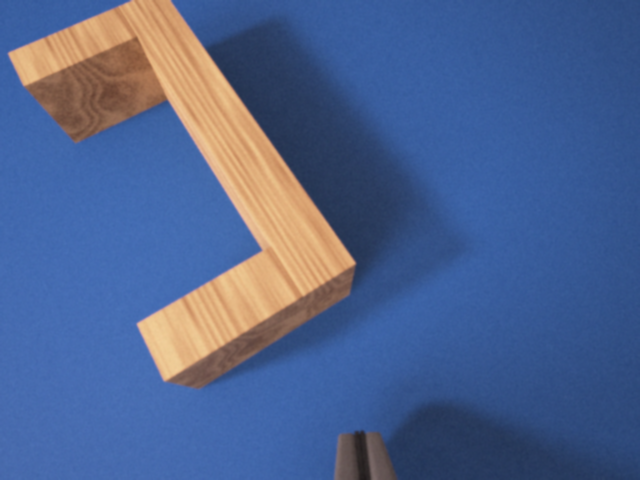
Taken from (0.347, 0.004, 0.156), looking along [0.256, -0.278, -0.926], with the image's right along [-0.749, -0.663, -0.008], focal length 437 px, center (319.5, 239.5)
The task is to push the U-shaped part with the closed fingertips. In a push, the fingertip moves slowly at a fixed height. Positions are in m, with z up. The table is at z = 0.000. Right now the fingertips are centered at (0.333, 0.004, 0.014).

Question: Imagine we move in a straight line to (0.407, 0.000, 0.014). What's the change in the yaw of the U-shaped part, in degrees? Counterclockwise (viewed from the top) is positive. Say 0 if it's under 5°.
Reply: -11

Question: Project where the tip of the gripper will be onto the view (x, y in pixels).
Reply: (199, 281)

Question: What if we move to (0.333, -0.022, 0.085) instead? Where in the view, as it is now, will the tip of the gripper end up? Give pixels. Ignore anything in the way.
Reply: (494, 345)
